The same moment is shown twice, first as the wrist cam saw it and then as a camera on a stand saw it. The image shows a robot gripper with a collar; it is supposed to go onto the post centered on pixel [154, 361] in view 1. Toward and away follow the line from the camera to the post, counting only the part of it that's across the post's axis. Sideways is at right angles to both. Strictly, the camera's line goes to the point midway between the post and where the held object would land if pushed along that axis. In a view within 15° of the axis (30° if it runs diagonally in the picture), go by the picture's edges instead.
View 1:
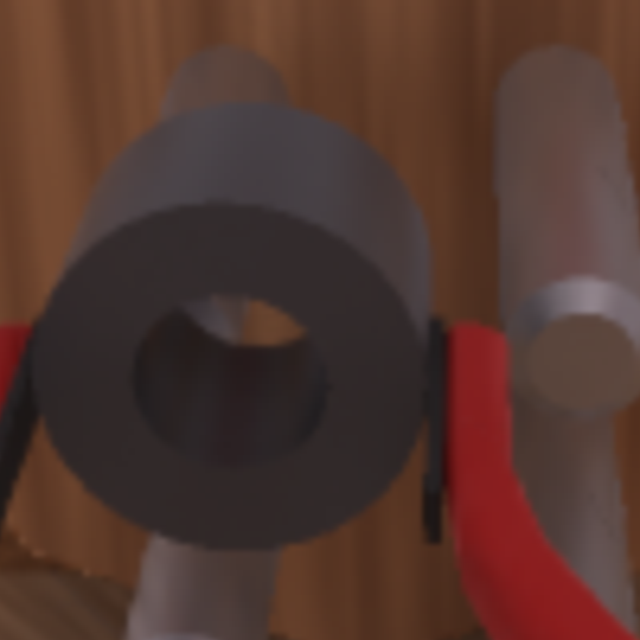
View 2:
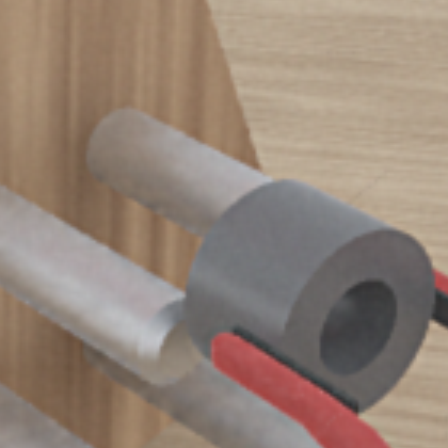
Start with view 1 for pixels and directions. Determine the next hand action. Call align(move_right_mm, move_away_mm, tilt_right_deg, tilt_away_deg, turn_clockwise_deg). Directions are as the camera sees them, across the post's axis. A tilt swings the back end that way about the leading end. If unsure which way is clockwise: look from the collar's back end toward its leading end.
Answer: align(-5.7, 12.3, 0, 0, 0)
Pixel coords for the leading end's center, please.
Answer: (255, 267)
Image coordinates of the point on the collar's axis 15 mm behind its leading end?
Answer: (235, 360)
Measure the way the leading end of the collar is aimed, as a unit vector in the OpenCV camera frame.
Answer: [0.00, -0.47, 0.88]
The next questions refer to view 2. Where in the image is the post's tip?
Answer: (183, 347)
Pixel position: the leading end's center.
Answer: (261, 273)
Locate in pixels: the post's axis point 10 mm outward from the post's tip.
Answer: (232, 378)
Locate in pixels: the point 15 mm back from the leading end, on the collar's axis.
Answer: (339, 317)
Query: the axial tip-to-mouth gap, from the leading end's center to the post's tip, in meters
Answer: 0.0045 m
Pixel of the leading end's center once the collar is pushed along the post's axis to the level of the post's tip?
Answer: (238, 261)
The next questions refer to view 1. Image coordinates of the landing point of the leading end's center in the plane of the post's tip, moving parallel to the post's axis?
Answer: (261, 243)
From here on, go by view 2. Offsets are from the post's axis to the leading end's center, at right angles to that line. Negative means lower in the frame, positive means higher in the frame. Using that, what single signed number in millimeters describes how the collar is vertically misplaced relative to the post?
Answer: +13.5 mm
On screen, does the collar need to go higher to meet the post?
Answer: No
